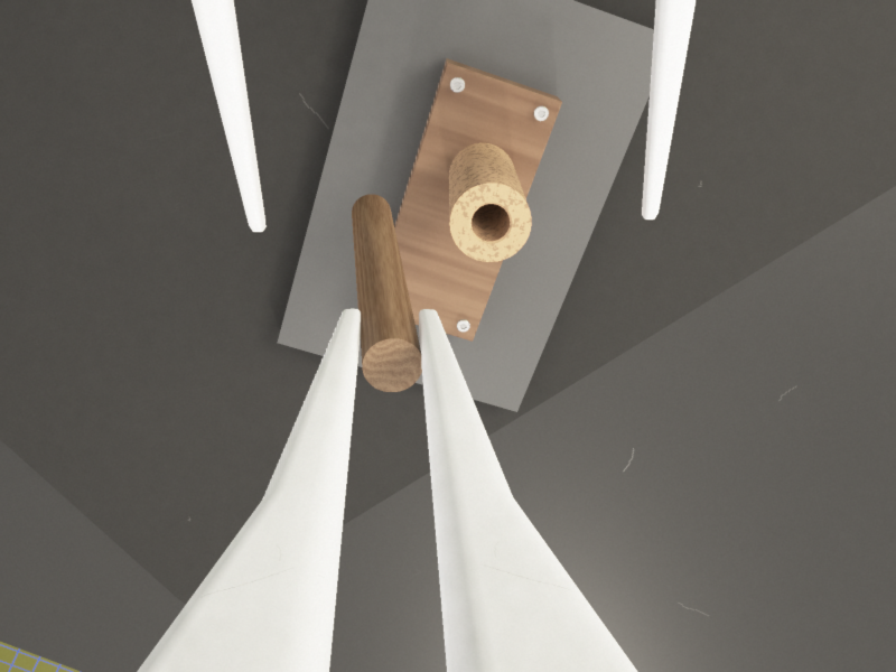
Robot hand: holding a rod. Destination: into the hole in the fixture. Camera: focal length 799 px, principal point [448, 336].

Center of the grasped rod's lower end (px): [371, 213]
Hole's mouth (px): [490, 223]
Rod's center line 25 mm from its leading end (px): [375, 244]
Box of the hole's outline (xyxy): [471, 204, 510, 241]
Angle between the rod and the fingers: 5°
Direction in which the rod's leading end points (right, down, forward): [-0.13, -0.44, 0.89]
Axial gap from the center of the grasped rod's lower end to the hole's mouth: 4.6 mm
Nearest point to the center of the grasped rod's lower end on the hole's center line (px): [491, 228]
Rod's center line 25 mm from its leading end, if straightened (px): [362, 241]
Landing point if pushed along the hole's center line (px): [372, 208]
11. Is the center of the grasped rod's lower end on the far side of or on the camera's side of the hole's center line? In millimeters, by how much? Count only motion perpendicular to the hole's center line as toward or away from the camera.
2.3 mm to the camera's side
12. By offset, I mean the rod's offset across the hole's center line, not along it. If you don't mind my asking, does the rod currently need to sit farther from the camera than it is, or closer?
farther
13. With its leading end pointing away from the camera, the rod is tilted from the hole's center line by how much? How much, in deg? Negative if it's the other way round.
-2
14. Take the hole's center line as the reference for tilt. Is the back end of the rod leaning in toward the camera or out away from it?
away
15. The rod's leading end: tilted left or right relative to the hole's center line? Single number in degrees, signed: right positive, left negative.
-7
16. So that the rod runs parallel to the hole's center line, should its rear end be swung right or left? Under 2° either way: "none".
Left
